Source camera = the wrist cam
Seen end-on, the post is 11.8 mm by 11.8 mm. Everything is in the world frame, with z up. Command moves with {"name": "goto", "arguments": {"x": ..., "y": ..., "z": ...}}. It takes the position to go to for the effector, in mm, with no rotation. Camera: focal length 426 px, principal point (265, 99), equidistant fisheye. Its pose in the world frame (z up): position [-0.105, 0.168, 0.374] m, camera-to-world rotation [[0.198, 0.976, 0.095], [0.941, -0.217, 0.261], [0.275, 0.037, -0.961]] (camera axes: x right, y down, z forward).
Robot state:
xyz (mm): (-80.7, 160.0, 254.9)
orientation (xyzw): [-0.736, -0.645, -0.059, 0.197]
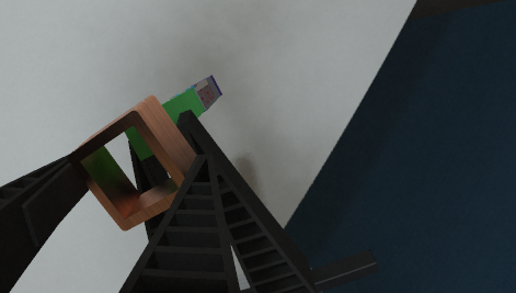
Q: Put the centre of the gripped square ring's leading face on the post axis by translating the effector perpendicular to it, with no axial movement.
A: {"name": "goto", "arguments": {"x": -85.3, "y": 160.7, "z": 255.3}}
